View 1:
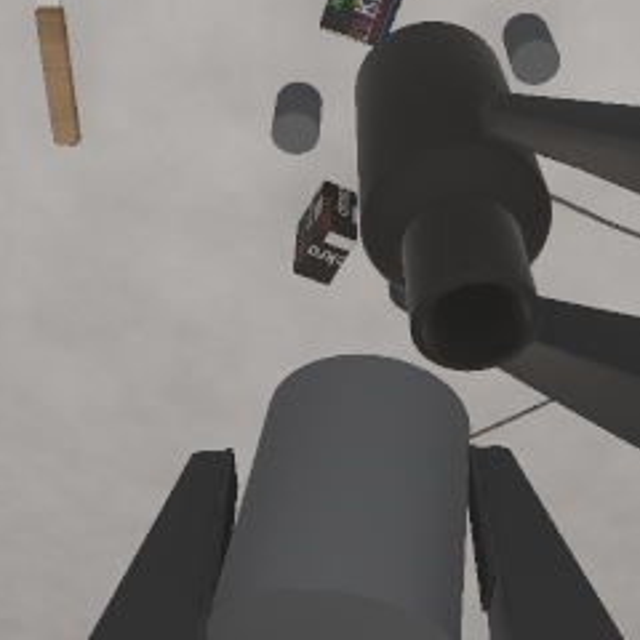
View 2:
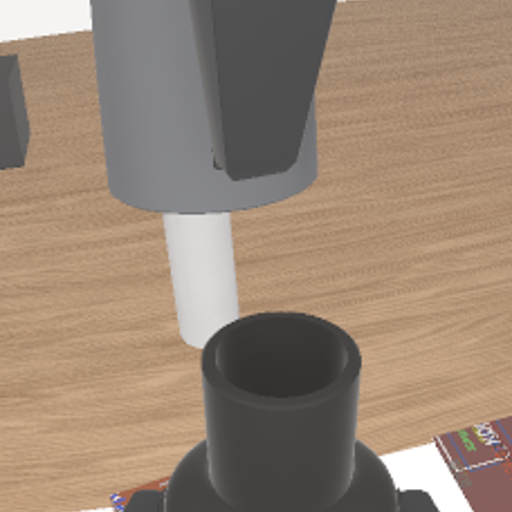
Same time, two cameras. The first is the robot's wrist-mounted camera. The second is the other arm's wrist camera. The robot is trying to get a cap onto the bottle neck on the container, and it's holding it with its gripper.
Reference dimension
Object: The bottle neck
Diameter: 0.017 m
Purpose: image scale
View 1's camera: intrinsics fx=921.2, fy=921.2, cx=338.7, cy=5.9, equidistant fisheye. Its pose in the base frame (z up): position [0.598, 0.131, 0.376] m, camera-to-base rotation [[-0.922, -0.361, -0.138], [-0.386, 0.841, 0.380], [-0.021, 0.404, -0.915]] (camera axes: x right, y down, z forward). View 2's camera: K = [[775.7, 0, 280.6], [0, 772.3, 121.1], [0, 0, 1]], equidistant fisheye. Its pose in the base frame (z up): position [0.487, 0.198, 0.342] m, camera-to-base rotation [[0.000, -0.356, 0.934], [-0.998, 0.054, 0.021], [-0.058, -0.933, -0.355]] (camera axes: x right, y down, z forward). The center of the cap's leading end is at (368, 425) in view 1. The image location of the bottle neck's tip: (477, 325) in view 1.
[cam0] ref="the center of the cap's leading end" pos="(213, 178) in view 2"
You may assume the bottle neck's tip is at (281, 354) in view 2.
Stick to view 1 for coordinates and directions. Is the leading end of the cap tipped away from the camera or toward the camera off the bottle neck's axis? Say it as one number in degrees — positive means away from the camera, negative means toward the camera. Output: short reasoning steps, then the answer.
Leading end at (368, 425)
20 mm back along its center line: (346, 564)
If it were straight, that would be at (373, 566)
The difference has a component of 2.3 px toward the camera
At about 5.51 px/mm, that's 2.3 / 5.51 = 0.4 mm
Its tail end leans asin(0.4 / 20) = 1° that way, so its leading end points away from the camera
So: 1
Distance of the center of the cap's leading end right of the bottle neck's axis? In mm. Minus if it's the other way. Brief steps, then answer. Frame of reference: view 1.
Leading end at (368, 425), bottle neck at (477, 325)
Gap along the axis ≈ 15.0 mm
Pushed straight on, it lands at (365, 340)
Its miss has a component of 112.6 px left
Scale that way ≈ 7.92 px/mm
Offset = 112.6 / 7.92 = 14.2 mm
So: -14.2
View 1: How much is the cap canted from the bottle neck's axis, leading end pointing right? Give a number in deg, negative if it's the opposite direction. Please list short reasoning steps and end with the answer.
Leading end at (368, 425)
20 mm back along its center line: (346, 564)
If it were straight, that would be at (373, 566)
The difference has a component of 27.0 px left
At about 10.18 px/mm, that's 27.0 / 10.18 = 2.7 mm
Its tail end leans asin(2.7 / 20) = 8° that way, so its leading end points right
So: 8
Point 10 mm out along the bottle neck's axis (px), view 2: (281, 275)
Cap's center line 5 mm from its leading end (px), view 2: (209, 134)
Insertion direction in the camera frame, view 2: [0.00, 0.93, 0.36]
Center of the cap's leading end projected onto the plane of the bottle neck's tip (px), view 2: (217, 292)
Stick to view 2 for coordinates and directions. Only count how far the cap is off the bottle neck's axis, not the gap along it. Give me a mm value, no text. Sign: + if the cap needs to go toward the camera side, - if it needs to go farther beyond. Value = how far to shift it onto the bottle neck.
12.5
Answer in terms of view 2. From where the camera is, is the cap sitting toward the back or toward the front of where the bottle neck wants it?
back
